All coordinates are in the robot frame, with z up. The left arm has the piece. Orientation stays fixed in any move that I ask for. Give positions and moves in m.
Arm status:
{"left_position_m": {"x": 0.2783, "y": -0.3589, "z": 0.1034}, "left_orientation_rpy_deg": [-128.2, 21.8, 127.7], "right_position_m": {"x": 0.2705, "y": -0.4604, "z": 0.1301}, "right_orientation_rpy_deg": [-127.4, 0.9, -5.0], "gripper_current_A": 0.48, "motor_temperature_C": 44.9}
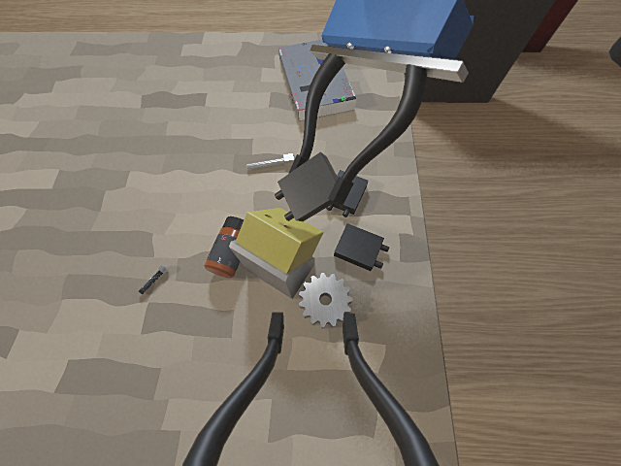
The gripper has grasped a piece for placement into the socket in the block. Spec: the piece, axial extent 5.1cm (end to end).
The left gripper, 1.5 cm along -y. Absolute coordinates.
{"x": 0.2783, "y": -0.3739, "z": 0.1034}
